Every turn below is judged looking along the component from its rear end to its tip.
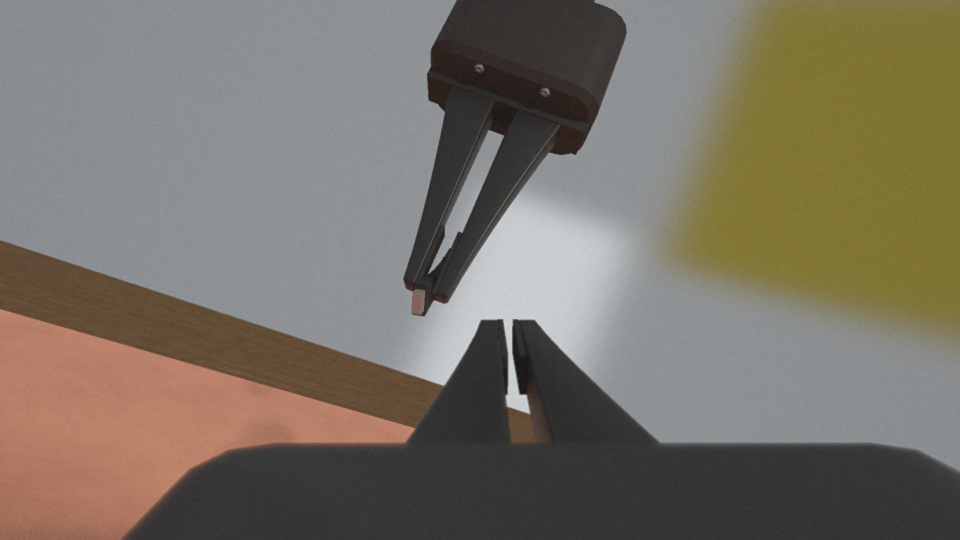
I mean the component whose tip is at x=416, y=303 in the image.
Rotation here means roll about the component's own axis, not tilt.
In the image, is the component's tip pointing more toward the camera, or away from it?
toward
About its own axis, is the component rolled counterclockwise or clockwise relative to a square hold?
clockwise
